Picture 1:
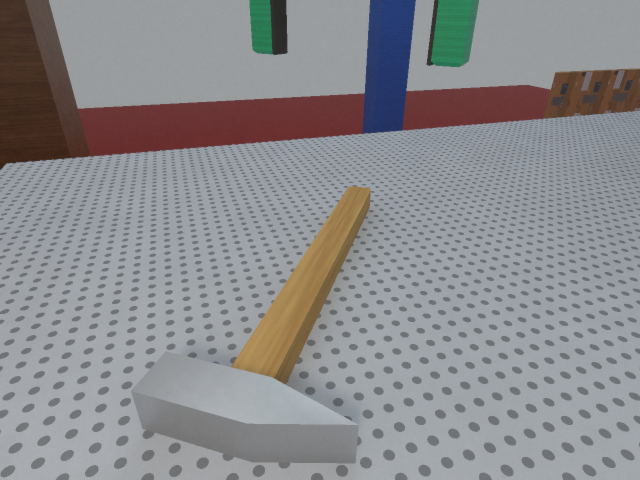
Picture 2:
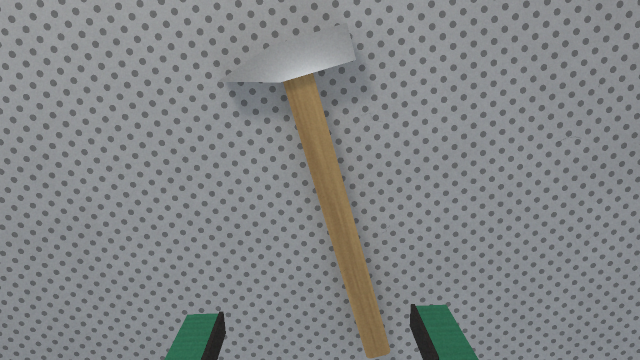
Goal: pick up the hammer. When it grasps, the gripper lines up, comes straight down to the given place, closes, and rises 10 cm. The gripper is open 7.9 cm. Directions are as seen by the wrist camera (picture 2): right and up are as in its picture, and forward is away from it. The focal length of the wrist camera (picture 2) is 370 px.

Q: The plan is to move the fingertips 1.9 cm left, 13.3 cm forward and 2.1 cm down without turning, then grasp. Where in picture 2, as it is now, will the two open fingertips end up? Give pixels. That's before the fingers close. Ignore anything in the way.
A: [244, 283] and [344, 279]

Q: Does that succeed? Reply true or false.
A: false

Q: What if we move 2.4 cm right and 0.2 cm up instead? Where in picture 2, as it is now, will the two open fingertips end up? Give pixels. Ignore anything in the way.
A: [281, 317] and [466, 310]

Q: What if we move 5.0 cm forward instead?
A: [247, 287] and [388, 282]

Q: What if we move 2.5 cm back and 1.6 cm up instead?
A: [207, 304] and [426, 296]

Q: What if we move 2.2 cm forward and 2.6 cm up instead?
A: [236, 251] and [399, 246]

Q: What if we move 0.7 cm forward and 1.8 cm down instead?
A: [229, 355] and [405, 348]

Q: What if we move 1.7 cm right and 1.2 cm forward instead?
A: [268, 311] and [439, 305]

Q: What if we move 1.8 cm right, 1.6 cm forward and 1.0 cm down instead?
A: [272, 330] and [440, 323]
